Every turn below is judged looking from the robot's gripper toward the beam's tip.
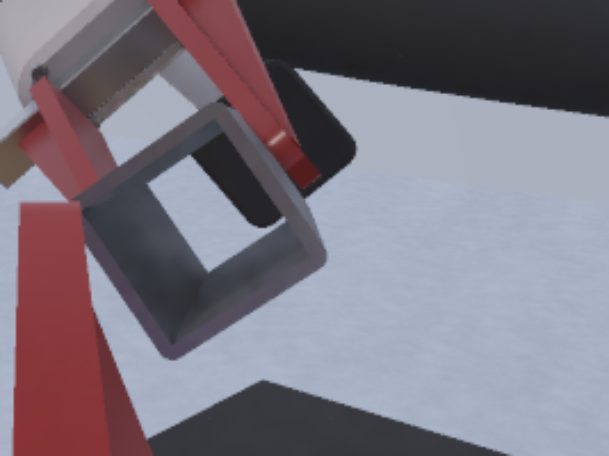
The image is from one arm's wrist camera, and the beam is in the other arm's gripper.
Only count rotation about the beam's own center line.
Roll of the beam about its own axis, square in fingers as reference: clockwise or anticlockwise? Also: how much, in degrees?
anticlockwise, 5°
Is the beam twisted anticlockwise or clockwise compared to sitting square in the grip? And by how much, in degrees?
anticlockwise, 5°
